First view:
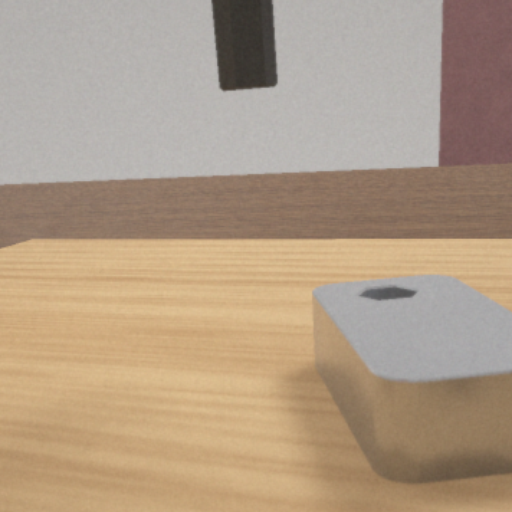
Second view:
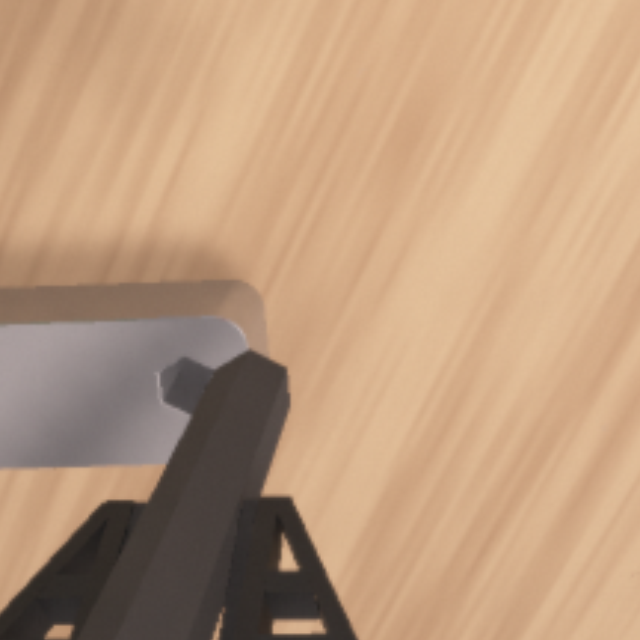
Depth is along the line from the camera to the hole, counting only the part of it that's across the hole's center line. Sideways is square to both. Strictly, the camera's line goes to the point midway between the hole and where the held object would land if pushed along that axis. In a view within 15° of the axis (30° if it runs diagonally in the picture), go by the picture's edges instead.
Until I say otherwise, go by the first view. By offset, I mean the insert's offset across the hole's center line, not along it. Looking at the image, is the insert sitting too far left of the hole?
Yes

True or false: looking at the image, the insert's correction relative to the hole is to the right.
True

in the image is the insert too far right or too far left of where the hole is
too far left

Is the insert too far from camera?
Yes

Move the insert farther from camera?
No
